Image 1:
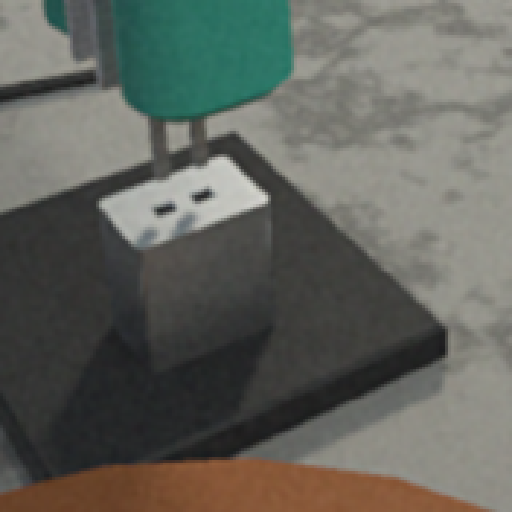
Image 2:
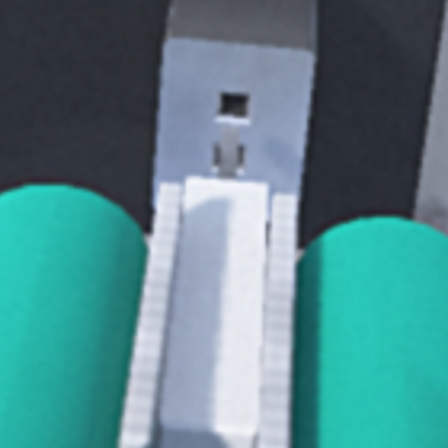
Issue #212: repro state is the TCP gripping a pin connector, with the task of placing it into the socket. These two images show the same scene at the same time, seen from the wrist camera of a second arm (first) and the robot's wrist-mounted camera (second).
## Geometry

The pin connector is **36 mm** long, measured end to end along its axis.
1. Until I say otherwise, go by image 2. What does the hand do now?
It's lined up and straight, so guide it straight in.
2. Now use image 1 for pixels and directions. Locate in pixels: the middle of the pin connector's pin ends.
(181,170)
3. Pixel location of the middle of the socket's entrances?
(183,201)
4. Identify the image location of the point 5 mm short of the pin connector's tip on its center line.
(178,134)
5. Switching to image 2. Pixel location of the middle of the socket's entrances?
(231,133)
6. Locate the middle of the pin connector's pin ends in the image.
(227,159)
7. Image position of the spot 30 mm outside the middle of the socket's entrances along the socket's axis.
(209,381)
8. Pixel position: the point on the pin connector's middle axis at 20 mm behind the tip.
(215,321)
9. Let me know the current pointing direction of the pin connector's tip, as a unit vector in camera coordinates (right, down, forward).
[0.04, -0.42, 0.91]
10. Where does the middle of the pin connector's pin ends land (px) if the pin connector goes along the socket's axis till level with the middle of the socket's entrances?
(230,130)
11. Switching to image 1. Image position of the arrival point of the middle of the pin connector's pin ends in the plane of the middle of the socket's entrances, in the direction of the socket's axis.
(184,200)
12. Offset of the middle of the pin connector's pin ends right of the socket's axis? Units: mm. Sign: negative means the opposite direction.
+0.2
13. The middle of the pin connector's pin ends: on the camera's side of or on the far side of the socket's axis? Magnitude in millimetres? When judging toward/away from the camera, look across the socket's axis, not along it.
0.2 mm to the far side
